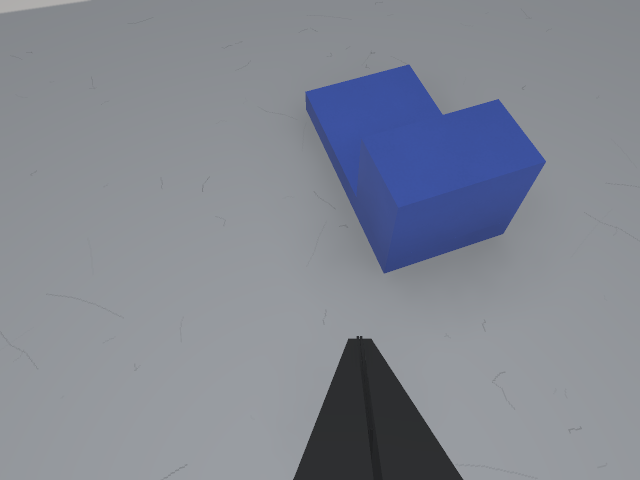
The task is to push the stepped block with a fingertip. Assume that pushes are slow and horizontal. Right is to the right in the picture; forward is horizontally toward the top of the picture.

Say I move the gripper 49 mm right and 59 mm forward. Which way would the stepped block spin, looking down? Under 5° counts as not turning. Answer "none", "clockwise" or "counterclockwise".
counterclockwise

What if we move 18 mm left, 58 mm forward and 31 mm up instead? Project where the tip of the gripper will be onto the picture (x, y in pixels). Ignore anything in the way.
[302, 153]

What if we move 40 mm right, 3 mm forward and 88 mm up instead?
[621, 181]

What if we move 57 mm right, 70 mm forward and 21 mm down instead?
[481, 211]

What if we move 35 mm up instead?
[366, 316]

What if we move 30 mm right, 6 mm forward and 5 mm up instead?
[452, 332]

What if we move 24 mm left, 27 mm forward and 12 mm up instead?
[283, 265]

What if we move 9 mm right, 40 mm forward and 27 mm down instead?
[372, 281]

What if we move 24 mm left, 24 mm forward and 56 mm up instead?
[272, 196]
